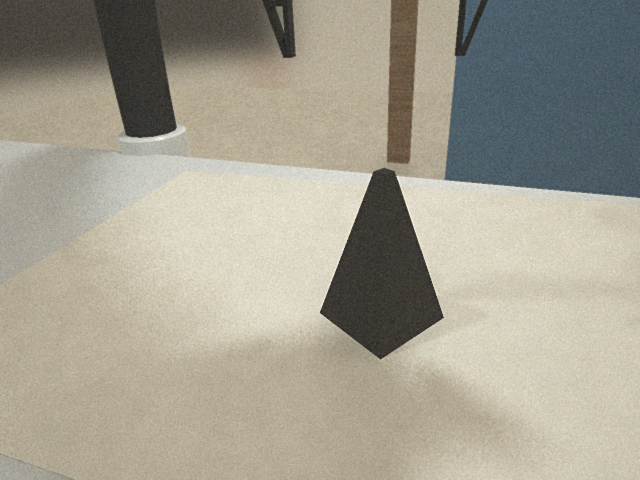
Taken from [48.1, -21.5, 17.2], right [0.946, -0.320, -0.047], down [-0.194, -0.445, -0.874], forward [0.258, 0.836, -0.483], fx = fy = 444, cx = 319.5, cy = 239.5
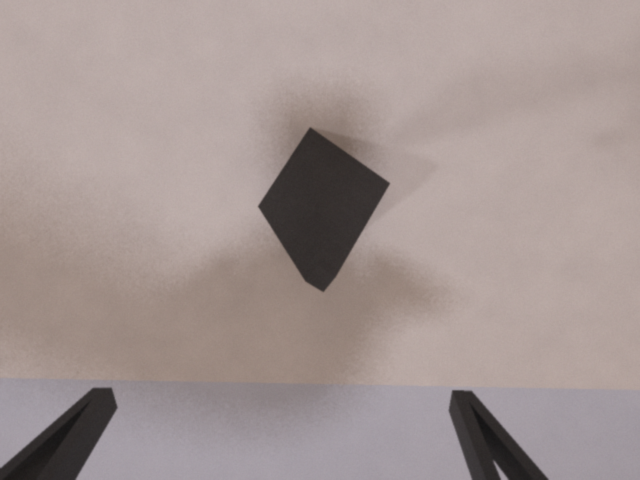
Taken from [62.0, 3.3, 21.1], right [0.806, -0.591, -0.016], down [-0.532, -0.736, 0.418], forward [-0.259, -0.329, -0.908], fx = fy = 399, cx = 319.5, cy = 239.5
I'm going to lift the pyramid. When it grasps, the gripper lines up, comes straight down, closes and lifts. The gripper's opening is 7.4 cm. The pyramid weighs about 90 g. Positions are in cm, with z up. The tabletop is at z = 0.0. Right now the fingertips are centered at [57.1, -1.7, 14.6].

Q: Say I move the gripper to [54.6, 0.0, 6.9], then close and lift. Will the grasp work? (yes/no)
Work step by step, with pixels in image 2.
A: Open fingertips: [133, 250] and [317, 250]
Their height above the table: 6.9 cm
Way in: a finger hits the pyramid at [316, 287].
Answer: no
